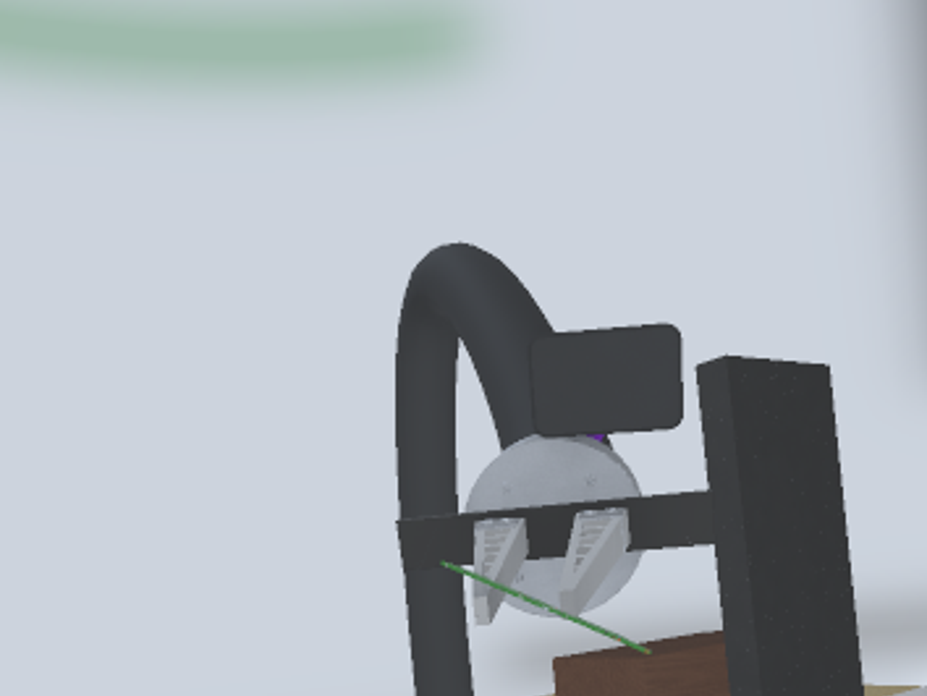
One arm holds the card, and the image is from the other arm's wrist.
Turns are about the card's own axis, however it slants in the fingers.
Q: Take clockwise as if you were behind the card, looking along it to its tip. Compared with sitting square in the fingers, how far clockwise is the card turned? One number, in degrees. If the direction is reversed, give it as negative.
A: -27.8
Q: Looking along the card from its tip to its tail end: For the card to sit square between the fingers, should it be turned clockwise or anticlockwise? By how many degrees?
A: anticlockwise, 27.8°
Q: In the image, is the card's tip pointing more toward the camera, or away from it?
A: toward
